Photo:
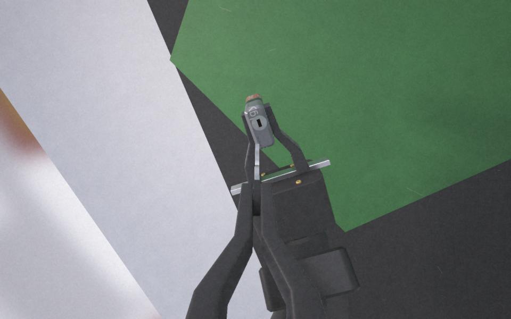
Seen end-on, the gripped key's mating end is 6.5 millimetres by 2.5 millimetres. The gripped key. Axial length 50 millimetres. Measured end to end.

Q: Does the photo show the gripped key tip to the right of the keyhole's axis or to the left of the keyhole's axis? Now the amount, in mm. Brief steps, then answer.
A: Leading end at (257, 144), keyhole at (259, 123)
Gap along the axis ≈ 46.8 mm
Pushed straight in, it lands at (255, 125)
Its miss has a component of 3.4 px left
Scale that way ≈ 1.23 px/mm
Offset = 3.4 / 1.23 = 2.8 mm
Answer: 2.8 mm left

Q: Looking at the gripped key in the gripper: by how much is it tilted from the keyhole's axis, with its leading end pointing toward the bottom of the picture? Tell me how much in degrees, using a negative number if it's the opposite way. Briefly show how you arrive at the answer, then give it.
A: Leading end at (257, 144)
50 mm back along its center line: (256, 212)
If it were straight, that would be at (259, 181)
The difference has a component of 35.4 px toward the bottom of the picture
At about 1.8 px/mm, that's 35.4 / 1.8 = 19.7 mm
Its tail end leans asin(19.7 / 50) = 23° that way, so its leading end points toward the top of the picture
Answer: -23

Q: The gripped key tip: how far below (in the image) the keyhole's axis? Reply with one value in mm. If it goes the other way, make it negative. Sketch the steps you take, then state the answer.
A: Leading end at (257, 144), keyhole at (259, 123)
Gap along the axis ≈ 46.8 mm
Pushed straight in, it lands at (255, 125)
Its miss has a component of 2.2 px toward the bottom of the picture
Scale that way ≈ 1.2 px/mm
Offset = 2.2 / 1.2 = 1.8 mm
Answer: 1.8

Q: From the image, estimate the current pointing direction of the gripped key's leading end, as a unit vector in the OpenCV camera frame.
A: [0.01, -0.72, 0.69]

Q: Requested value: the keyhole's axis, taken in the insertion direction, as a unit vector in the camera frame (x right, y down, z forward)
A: [-0.01, -0.39, 0.92]

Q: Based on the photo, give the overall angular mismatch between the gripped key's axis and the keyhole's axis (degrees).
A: 23
